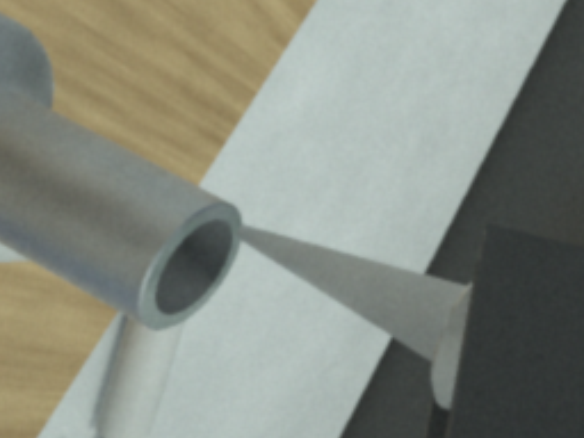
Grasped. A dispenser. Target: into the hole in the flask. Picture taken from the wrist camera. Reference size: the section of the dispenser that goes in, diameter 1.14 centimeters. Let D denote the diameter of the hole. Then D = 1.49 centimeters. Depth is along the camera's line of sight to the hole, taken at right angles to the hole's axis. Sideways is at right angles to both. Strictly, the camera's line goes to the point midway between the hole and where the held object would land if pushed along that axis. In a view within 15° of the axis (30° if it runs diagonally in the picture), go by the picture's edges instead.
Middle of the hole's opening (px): [195, 266]
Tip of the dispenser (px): [242, 232]
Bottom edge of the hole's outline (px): [164, 313]
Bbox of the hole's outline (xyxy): [155, 219, 232, 314]
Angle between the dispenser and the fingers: 62.2 degrees
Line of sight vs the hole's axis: 60.9 degrees
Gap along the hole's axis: 2.0 mm
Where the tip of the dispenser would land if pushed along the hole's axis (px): [231, 226]
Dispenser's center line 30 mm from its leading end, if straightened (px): [411, 321]

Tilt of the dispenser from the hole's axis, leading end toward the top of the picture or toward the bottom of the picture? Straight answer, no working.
Down

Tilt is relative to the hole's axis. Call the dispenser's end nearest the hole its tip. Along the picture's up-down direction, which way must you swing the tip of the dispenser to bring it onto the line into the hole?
Upward

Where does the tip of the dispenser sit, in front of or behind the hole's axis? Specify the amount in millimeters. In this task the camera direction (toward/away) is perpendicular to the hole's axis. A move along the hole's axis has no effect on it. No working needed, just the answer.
Behind, 2.3 mm

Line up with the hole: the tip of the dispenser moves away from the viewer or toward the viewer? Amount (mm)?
Toward, 2.3 mm

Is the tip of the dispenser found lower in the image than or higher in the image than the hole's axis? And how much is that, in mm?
Higher, 7.2 mm

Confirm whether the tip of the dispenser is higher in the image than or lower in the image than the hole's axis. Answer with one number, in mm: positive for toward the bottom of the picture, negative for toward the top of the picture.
-7.2

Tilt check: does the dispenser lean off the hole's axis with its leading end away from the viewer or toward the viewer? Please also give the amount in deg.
Away, 9.8 degrees

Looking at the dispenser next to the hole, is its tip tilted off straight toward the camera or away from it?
Its tip is tilted off away from the camera.
